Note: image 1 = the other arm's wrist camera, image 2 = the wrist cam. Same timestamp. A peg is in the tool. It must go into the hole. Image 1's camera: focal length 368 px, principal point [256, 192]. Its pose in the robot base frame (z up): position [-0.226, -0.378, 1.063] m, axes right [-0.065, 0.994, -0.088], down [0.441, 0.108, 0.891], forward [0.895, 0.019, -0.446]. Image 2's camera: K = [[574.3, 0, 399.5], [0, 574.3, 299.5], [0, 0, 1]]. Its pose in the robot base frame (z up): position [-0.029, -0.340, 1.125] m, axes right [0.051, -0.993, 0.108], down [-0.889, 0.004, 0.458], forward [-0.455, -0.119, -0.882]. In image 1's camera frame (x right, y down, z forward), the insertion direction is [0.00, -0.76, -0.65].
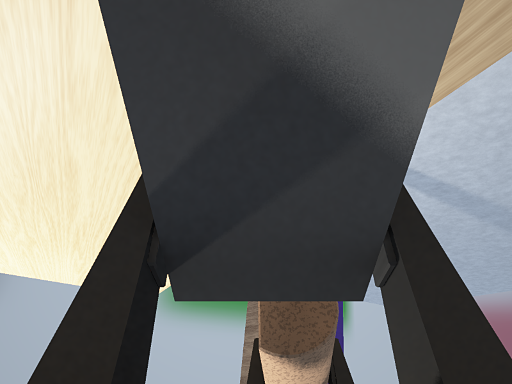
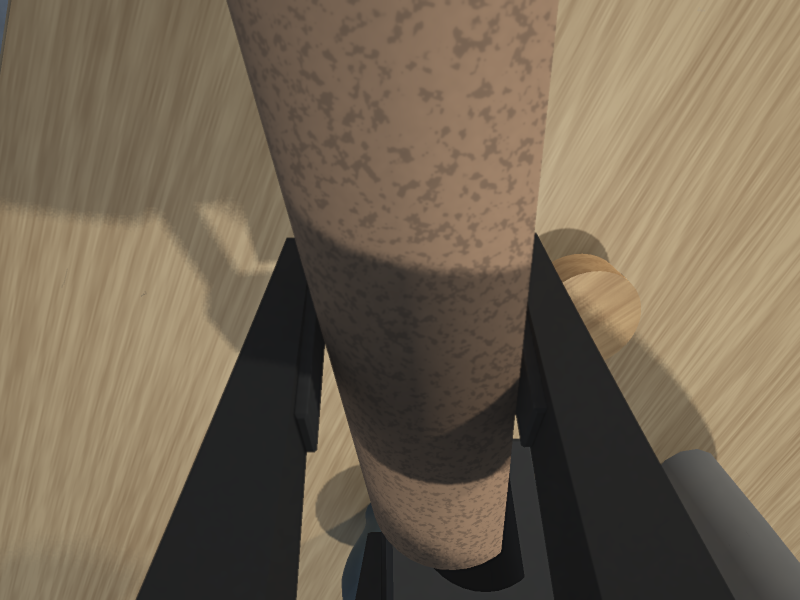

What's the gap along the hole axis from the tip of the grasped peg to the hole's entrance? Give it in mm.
28.8 mm
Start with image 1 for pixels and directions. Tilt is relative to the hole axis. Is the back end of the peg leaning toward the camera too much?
No
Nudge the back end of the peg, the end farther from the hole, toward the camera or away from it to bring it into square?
Toward the camera
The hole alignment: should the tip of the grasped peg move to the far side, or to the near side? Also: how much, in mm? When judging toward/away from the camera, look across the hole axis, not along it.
Far side, 2.6 mm
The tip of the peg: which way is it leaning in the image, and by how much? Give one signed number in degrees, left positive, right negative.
4°
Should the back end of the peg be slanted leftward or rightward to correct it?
It should be slanted leftward.
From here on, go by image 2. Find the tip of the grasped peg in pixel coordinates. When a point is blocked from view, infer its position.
[448, 490]
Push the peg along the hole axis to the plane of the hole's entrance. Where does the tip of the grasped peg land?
[441, 537]
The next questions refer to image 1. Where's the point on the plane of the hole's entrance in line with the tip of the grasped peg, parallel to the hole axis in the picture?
[293, 240]
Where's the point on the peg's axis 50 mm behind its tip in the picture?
[289, 367]
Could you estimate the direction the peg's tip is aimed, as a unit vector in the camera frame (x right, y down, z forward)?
[-0.08, -0.71, -0.70]
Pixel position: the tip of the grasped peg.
[286, 305]
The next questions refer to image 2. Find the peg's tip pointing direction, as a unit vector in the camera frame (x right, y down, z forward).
[0.09, 0.69, 0.72]
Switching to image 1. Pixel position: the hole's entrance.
[255, 230]
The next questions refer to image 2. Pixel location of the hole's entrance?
[479, 521]
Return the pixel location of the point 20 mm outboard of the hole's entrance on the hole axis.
[488, 489]
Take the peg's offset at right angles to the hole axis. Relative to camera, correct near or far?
Far
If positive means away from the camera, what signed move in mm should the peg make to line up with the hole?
+6.1 mm
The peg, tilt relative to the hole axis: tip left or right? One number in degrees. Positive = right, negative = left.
6
